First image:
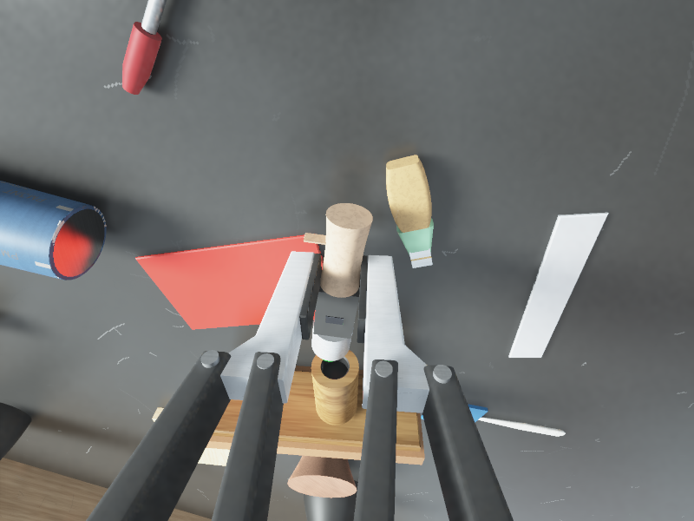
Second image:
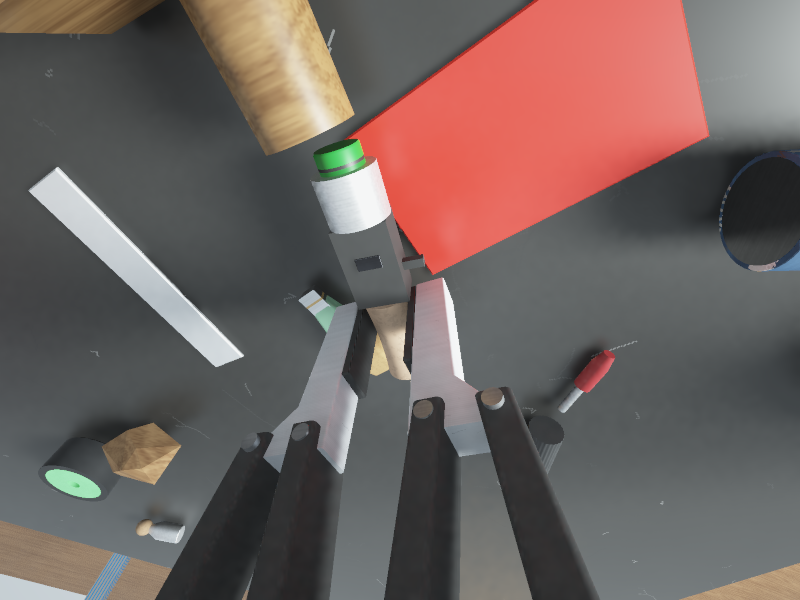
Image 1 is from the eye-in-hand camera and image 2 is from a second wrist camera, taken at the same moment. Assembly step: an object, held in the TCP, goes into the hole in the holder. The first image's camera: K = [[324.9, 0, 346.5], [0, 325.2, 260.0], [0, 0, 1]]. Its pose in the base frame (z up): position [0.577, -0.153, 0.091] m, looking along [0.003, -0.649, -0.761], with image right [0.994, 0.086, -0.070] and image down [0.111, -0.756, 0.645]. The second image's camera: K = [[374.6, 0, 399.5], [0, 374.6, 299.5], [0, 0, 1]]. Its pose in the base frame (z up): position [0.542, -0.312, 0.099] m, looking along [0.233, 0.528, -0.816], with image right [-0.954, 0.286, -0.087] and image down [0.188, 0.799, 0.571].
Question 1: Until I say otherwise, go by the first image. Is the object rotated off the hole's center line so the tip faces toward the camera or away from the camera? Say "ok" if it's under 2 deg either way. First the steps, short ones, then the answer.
If it were straight, the object would be seen about 34° from end-on
It's seen about 34° from end-on
Its tail end leans 34 - 34 = 0°
Answer: ok
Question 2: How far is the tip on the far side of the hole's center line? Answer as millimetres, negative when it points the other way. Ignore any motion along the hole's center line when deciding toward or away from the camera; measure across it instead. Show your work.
The first image: tip at (329, 350), hole at (335, 366)
The second image: tip at (335, 146), hole at (310, 134)
Let g be the gap along the axis, d the offset away from the first image's camera, and s the offset to the right in the first image
s ≈ -2.4 mm
In the first image it looks 7.6 mm out along the axis: 0.53 g + 0.85 d + 0.01 s = 7.6
In the second image it looks 5.3 mm out along the axis: 1.0 g - 0.06 d - 0.03 s = 5.3
Solving: g = 5.6 mm, d = 5.5 mm
Answer: 5.5
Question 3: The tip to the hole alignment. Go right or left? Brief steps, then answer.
Tip at (329, 350), hole at (335, 366)
Gap along the axis ≈ 5.5 mm
Pushed straight in, it lands at (330, 356)
Its miss has a component of 4.6 px left
Scale that way ≈ 1.94 px/mm
Offset = 4.6 / 1.94 = 2.4 mm
Answer: Right
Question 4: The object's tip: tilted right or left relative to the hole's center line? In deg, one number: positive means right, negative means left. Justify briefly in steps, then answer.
Tip at (329, 350)
50 mm back along its center line: (339, 281)
If it were straight, that would be at (326, 280)
The difference has a component of 13.8 px right
At about 2.42 px/mm, that's 13.8 / 2.42 = 5.7 mm
Its tail end leans asin(5.7 / 50) = 7° that way, so its tip points left
Answer: -7
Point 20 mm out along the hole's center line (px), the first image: (334, 342)
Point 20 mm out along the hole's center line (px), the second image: (345, 206)
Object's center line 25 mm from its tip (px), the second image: (364, 230)
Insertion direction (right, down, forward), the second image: [-0.36, -0.78, -0.51]
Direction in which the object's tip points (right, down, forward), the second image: [-0.26, -0.80, -0.54]
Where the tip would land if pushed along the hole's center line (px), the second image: (326, 125)
